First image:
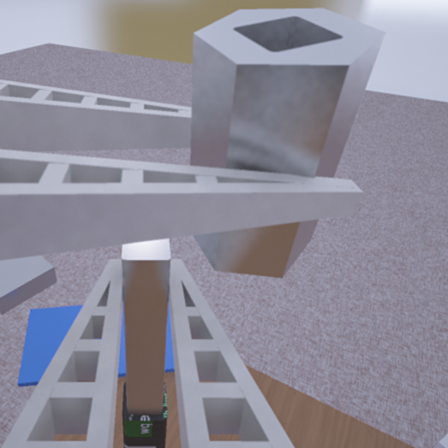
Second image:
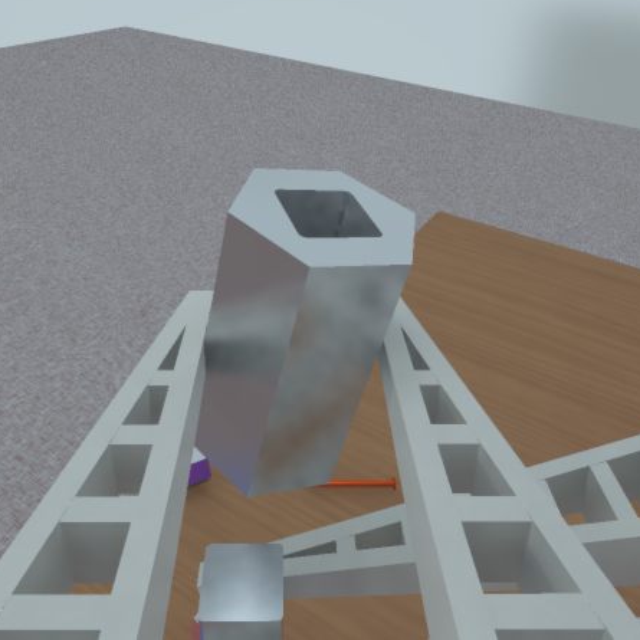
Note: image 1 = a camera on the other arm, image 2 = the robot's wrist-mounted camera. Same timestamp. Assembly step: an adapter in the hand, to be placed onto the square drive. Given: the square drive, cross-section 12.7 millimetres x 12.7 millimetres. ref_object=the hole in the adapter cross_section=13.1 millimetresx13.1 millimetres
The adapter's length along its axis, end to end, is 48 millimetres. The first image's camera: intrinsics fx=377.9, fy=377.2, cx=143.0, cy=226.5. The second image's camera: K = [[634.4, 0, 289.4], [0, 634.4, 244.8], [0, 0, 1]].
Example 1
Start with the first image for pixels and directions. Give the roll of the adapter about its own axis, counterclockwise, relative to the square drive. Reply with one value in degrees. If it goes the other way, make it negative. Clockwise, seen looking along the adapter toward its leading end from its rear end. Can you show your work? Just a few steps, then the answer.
Across its leading end, its midline runs from (200, 249) to (292, 221)
Matched to the square drive, that would run from (196, 237) to (300, 232)
So it's rolled about 19° counterclockwise
Answer: 19
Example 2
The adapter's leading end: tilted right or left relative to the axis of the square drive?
right
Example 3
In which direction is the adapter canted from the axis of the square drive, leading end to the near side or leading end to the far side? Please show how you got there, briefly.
If it were straight, the adapter would be seen about 57° from end-on
It's seen about 45° from end-on
Its rear end leans 57 - 45 = 12° to the near side, so its leading end points to the far side
Answer: far side
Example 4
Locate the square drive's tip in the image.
(146, 245)
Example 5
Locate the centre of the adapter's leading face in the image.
(247, 234)
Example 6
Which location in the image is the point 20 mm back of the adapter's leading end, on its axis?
(259, 171)
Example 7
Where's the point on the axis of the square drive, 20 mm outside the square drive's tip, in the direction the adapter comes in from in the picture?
(146, 177)
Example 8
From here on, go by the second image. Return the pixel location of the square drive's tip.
(242, 580)
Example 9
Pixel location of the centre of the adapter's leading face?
(266, 430)
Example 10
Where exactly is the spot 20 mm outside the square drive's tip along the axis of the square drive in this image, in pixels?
(237, 492)
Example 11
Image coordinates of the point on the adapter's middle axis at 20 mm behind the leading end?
(288, 352)
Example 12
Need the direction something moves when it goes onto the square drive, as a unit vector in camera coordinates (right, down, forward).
[0.00, 0.87, 0.49]
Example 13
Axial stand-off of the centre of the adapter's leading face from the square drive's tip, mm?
5.6 mm
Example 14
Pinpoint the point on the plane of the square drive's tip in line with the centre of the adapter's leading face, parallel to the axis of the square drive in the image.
(267, 452)
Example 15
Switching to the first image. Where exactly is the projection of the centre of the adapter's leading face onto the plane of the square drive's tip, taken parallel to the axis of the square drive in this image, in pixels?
(244, 252)
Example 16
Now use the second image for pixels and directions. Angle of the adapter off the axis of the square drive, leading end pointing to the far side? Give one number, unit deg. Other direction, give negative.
5
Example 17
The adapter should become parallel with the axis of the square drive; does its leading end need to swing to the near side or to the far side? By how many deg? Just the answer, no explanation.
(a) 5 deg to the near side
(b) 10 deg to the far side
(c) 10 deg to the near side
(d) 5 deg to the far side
a
